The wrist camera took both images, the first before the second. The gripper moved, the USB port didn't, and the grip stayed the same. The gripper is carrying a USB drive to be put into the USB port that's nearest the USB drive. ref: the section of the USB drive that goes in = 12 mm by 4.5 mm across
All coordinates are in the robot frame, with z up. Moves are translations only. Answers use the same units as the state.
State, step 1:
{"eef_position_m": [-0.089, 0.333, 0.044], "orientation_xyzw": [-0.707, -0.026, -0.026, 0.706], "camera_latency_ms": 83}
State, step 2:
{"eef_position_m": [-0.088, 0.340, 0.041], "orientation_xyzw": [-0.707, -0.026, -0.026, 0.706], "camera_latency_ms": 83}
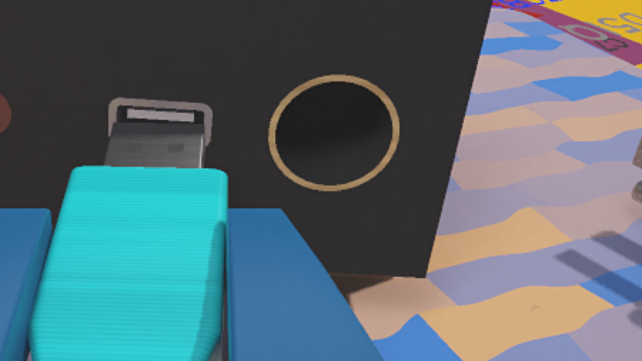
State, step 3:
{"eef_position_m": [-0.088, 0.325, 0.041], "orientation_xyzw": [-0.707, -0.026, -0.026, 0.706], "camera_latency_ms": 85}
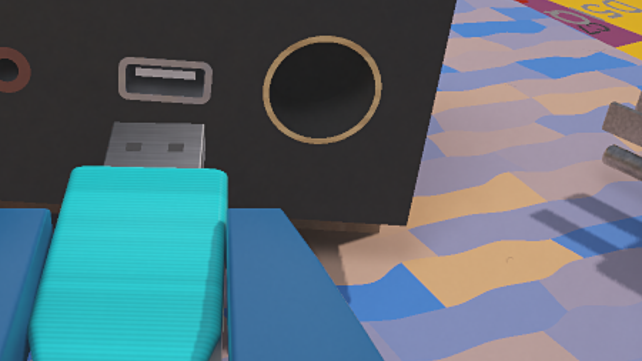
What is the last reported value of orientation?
[-0.707, -0.026, -0.026, 0.706]
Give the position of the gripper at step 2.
[-0.088, 0.340, 0.041]
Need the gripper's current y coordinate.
0.325
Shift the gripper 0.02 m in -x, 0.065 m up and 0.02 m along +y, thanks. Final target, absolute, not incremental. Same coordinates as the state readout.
[-0.108, 0.345, 0.106]
